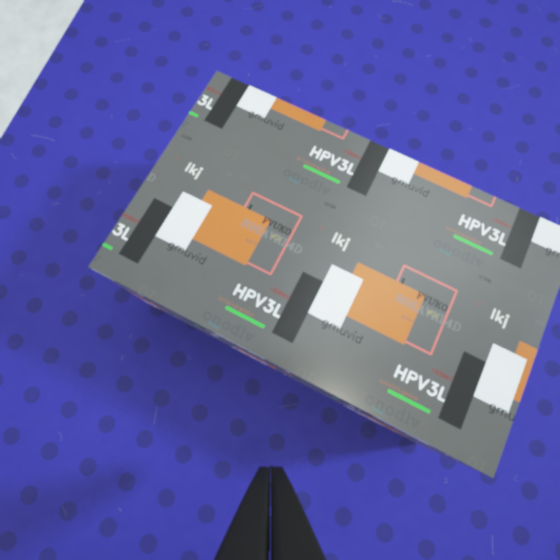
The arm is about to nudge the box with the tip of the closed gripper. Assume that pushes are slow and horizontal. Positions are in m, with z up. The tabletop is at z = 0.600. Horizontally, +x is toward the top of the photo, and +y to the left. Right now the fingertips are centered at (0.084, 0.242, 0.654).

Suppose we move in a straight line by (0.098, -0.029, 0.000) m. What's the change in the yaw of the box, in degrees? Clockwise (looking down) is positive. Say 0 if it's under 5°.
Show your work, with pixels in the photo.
The push goes from (270, 474) to (338, 231).
In the photo, it goes mostly up.
The center of mass is at (326, 273). Projected to the push's height, it's at (331, 263).
The push's line passes through the center of mass.
Pushing up, through the center of mass, slides it with almost no turn.
Answer: 0
